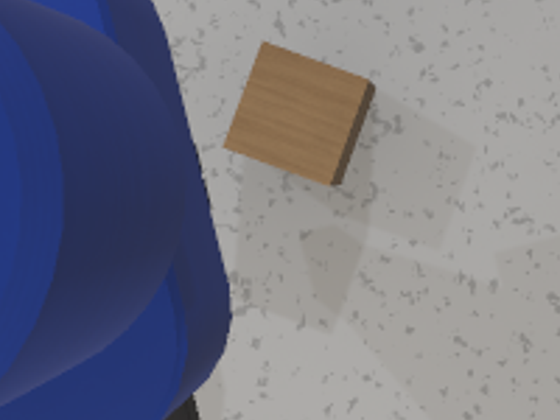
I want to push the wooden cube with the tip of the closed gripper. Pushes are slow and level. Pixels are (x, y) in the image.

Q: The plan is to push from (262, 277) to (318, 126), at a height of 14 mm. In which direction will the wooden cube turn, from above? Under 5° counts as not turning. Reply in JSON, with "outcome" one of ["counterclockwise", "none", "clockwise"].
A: {"outcome": "counterclockwise"}
